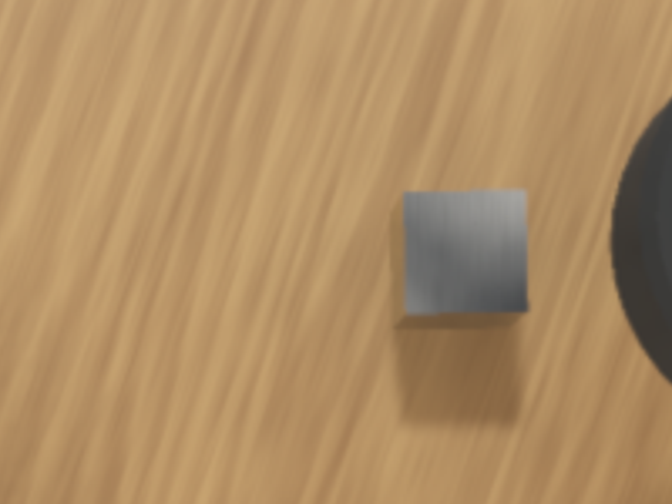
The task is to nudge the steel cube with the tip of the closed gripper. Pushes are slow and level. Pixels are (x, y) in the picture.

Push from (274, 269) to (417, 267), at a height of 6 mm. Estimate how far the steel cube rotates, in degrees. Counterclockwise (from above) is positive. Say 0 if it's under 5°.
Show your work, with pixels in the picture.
In the picture, it goes mostly right.
The center of mass is at (457, 261). Projected to the push's height, it's at (452, 266).
The push's line passes through the center of mass.
Pushing right, through the center of mass, slides it with almost no turn.
Answer: 0
